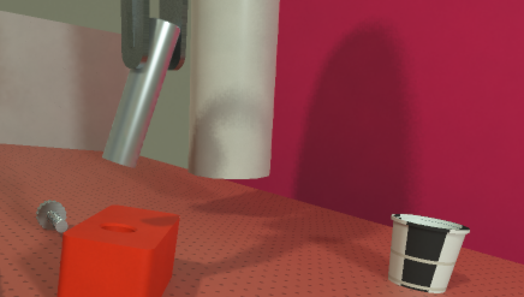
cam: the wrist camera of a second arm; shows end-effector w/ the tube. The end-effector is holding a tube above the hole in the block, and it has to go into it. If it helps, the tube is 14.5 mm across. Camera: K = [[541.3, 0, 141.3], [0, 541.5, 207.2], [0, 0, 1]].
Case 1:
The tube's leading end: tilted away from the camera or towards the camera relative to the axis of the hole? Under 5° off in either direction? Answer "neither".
neither
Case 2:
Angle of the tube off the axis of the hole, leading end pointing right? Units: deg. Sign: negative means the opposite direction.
-12
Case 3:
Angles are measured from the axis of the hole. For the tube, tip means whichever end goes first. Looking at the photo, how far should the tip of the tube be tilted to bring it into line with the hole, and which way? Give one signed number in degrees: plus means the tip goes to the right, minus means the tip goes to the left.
12°
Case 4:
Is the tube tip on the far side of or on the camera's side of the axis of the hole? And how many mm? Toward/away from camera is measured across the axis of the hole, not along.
Hard to tell from this view: somewhere between 11.0 mm to the camera's side and 0.0 mm. I'd look again from closer, or from another side.
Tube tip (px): (118, 162)
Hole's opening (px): (118, 227)
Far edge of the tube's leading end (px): (118, 161)
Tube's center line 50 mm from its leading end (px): (156, 44)
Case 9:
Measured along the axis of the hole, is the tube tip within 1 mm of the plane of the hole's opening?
No
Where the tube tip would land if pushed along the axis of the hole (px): (111, 229)
